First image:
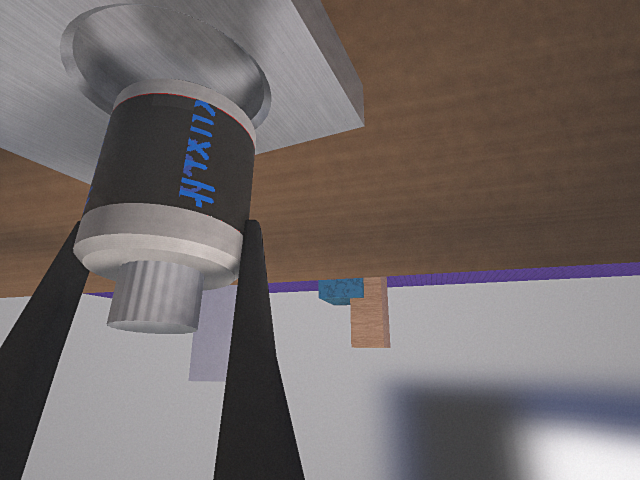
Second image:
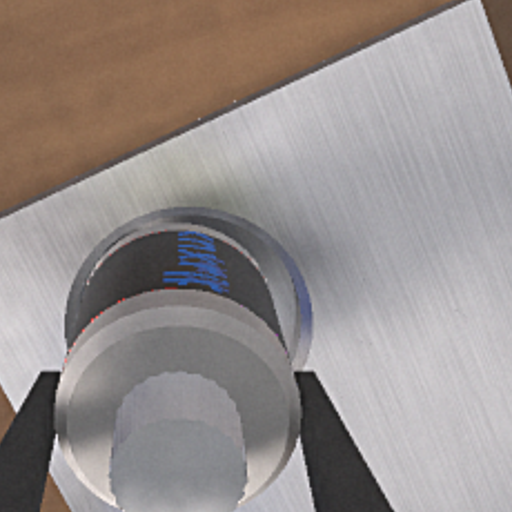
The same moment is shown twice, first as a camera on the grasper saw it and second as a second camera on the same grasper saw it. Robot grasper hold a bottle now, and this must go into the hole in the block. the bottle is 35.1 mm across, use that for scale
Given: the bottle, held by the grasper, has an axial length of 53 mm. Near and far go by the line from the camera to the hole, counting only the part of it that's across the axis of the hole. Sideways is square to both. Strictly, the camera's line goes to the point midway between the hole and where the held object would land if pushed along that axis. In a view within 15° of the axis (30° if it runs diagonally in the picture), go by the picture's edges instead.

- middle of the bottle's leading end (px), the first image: [189, 125]
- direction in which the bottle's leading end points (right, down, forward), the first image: [0.00, -0.92, 0.38]
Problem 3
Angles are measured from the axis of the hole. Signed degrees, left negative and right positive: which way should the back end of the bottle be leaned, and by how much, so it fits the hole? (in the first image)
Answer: +2°
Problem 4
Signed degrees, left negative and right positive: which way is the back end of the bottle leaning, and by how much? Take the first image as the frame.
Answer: -2°
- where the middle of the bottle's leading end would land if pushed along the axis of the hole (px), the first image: [192, 105]
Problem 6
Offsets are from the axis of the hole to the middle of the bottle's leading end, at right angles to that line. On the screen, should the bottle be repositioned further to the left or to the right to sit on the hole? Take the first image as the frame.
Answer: It should be repositioned further to the left.
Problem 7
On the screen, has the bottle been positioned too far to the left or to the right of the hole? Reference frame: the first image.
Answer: It has been positioned too far to the right.
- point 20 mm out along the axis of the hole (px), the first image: [165, 160]
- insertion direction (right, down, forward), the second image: [0.00, -0.26, 0.97]
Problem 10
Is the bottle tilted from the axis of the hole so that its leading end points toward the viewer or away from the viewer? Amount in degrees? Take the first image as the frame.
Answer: away, 5°
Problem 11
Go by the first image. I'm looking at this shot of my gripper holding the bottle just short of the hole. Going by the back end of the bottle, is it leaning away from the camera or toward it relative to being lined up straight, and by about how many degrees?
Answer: Toward the camera, 5°
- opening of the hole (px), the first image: [175, 90]
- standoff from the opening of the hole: 6.0 mm
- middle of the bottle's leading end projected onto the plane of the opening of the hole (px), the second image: [177, 299]
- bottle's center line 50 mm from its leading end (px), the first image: [156, 312]
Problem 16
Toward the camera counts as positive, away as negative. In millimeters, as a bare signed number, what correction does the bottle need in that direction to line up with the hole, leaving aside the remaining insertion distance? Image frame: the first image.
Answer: 4.5
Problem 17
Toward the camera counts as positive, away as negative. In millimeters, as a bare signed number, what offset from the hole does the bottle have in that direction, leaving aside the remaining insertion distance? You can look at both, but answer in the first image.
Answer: -4.5
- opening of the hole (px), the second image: [188, 328]
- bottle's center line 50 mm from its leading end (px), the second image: [178, 463]
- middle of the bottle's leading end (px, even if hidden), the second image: [177, 309]
